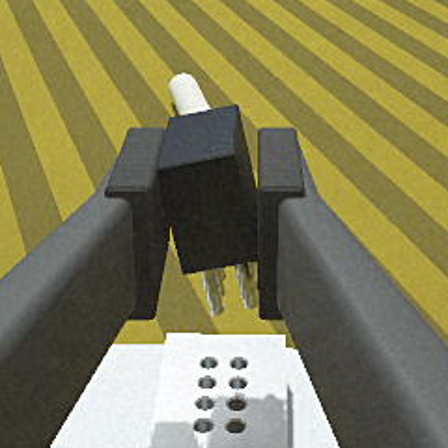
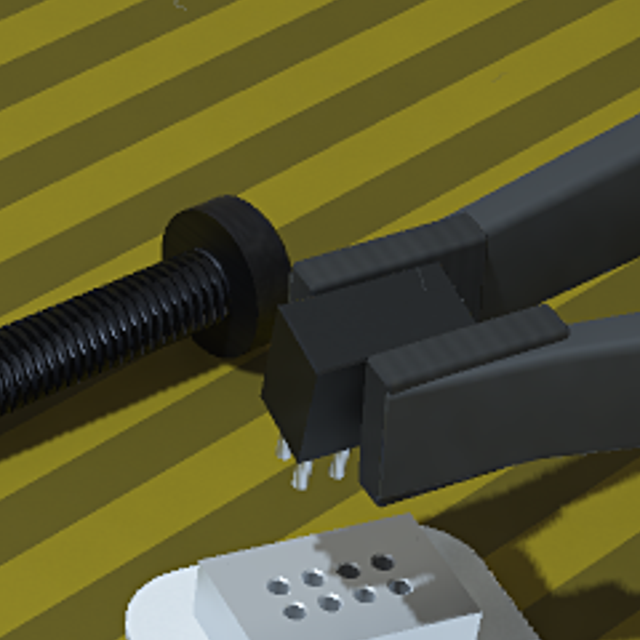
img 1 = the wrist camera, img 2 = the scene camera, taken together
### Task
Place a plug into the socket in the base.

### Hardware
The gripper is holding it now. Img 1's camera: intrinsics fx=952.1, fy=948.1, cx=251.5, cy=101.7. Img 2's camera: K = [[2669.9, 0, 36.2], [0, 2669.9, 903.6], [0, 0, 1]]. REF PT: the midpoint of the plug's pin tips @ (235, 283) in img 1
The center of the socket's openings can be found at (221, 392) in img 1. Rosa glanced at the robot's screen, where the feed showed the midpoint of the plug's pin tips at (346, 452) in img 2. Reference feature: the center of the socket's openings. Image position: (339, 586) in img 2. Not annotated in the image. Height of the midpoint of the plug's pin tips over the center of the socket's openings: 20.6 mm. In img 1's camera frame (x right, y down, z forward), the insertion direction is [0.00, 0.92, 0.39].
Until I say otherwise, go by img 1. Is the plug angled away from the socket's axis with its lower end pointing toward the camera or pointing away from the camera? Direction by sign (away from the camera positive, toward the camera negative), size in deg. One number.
-5
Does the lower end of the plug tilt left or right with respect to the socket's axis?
Right
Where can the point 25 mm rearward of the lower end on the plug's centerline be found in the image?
(199, 136)
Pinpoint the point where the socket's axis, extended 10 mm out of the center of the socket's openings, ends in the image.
(220, 342)
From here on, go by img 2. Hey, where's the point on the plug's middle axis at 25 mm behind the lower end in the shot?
(378, 318)
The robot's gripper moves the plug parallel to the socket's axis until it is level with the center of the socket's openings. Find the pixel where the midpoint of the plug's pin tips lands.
(326, 575)
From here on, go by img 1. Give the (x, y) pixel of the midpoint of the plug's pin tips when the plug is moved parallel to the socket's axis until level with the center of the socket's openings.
(236, 389)
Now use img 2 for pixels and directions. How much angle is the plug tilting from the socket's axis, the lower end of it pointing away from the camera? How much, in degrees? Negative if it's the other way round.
12
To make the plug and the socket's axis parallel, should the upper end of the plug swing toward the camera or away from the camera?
Away
